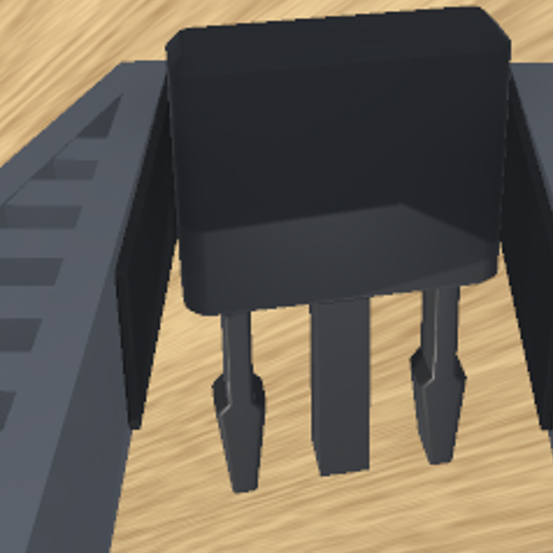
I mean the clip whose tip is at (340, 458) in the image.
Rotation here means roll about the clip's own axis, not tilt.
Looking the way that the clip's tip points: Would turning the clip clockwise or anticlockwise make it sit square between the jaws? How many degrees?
clockwise, 10°
